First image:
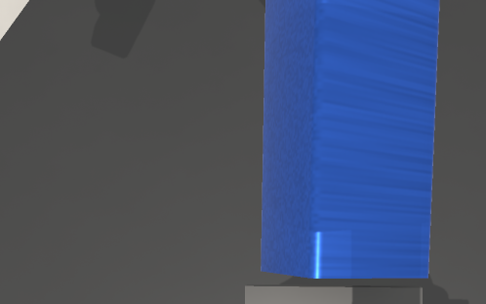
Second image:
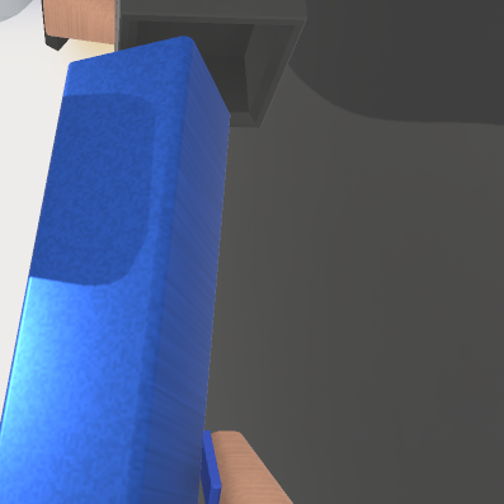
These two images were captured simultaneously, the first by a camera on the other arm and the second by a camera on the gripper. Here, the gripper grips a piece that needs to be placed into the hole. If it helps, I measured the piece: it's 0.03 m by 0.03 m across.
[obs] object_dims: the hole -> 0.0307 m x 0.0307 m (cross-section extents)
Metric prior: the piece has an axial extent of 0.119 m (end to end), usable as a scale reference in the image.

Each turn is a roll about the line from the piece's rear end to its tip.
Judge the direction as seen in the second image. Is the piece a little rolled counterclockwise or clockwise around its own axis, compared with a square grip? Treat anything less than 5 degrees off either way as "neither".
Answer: counterclockwise
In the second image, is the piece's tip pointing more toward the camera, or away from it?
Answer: away
